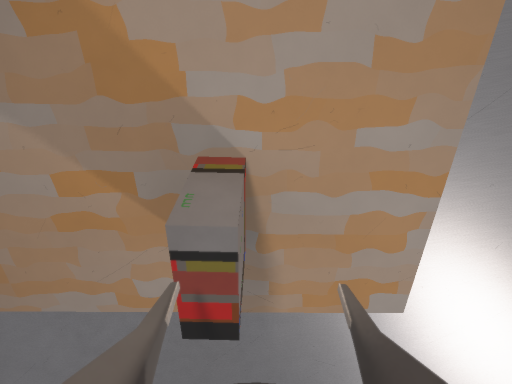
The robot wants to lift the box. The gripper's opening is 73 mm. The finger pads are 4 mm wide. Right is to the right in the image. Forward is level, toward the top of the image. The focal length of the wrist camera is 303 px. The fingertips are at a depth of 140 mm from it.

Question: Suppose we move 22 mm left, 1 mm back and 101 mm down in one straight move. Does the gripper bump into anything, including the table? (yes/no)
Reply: yes

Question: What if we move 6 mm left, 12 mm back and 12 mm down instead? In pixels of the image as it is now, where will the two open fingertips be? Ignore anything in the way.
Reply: (176, 283) and (317, 285)

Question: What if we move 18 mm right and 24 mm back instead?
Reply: (220, 320) and (367, 322)

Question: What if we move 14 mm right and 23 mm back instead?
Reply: (212, 318) and (359, 320)
